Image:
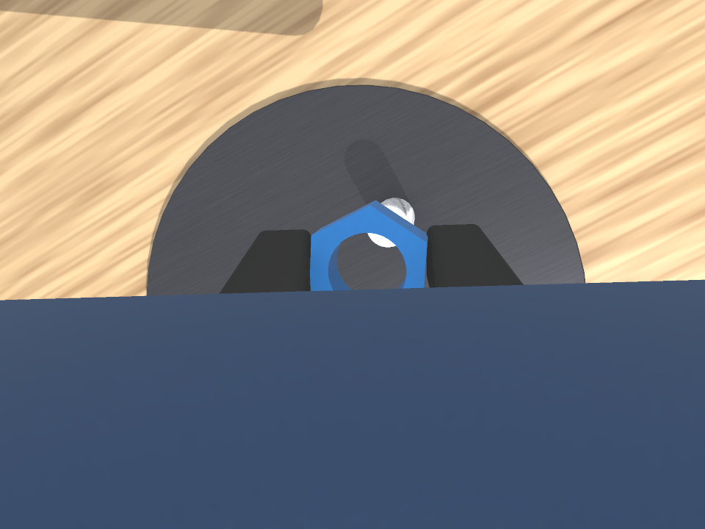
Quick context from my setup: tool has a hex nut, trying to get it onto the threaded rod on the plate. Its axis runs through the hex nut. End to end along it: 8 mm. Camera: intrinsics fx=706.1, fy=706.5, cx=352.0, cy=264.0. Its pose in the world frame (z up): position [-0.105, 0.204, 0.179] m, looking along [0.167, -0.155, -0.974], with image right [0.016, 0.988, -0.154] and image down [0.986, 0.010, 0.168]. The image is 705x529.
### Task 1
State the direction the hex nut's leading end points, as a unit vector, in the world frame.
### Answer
[-0.01, -0.03, -1.00]
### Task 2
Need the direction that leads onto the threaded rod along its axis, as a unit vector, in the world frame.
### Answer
[0.00, 0.00, -1.00]
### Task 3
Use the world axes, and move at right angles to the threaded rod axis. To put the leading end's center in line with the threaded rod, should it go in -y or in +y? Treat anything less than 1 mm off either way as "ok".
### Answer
-y
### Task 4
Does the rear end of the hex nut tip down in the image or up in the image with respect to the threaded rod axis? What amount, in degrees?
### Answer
Down, 0.5°
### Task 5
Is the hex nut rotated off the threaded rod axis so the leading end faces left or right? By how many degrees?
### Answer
Left, 1.8°
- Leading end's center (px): (372, 261)
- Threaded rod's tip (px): (387, 226)
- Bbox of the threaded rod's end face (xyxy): [366, 204, 408, 247]
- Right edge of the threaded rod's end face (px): (408, 226)
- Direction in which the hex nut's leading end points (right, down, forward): [0.12, -0.18, 0.98]
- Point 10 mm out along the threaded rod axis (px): (382, 231)
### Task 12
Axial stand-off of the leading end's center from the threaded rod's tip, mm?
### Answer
Hard to tell when looking along the axis: probably 41 to 58 mm. A side view would help.
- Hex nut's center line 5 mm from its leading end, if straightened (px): (368, 267)
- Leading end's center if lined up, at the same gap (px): (350, 265)
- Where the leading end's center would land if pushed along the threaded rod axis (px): (402, 222)
